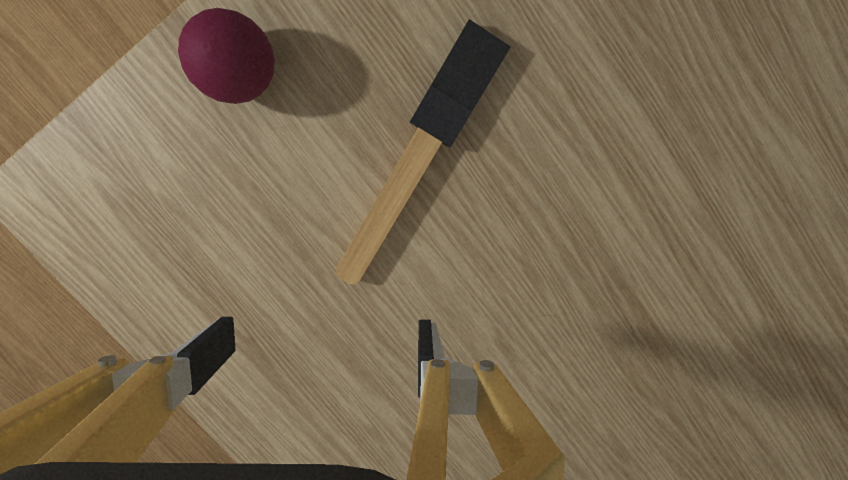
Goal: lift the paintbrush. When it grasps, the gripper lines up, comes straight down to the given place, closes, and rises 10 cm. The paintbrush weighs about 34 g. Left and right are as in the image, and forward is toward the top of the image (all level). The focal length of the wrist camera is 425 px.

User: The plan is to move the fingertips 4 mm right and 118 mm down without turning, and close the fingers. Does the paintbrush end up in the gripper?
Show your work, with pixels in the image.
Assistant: Open fingertips: (315, 260) and (424, 262)
Their height above the table: 15 mm
Way in: clear.
Between the pads: nothing. They close 3 mm short of it.
Answer: No.

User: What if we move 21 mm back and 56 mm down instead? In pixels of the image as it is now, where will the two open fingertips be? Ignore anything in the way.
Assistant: (282, 326) and (418, 328)

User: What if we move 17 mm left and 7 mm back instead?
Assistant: (195, 351) and (377, 353)

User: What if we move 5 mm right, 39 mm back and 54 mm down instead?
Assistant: (292, 358) and (427, 360)
